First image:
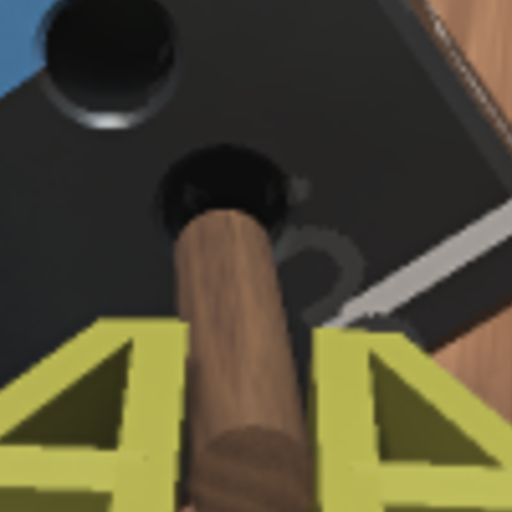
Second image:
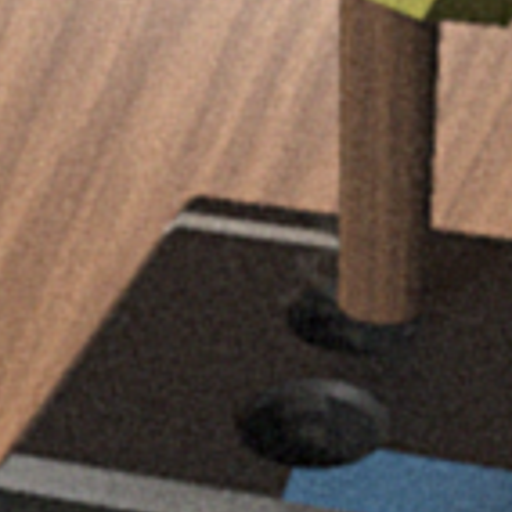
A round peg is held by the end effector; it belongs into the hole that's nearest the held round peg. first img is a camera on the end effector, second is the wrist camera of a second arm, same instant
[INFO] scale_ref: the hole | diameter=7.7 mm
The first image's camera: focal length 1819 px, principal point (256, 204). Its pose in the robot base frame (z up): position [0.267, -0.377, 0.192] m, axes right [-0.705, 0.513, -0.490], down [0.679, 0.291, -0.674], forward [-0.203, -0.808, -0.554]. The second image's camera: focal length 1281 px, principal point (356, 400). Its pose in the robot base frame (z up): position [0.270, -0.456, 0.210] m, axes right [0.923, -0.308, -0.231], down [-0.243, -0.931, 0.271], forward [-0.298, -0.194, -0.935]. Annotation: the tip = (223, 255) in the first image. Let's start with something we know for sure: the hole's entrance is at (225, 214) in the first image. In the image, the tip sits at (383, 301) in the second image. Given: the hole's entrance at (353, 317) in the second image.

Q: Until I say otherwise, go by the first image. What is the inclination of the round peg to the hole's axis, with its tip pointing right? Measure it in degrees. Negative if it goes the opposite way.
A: -4
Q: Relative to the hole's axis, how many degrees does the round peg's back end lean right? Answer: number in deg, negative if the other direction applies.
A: 4
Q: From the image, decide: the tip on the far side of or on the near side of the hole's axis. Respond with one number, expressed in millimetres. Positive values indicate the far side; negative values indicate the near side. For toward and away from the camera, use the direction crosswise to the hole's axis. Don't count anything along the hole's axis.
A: 2.5
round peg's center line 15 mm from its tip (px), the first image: (236, 358)
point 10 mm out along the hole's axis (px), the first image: (222, 275)
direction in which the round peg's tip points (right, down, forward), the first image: [-0.06, -0.34, 0.94]
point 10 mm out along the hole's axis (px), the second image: (362, 174)
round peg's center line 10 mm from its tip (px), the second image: (387, 156)
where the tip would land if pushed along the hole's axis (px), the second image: (382, 305)
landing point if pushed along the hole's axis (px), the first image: (223, 253)
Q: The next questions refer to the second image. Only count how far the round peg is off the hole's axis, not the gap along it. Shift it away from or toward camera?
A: Toward
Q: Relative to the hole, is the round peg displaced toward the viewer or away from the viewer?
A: Away from the viewer
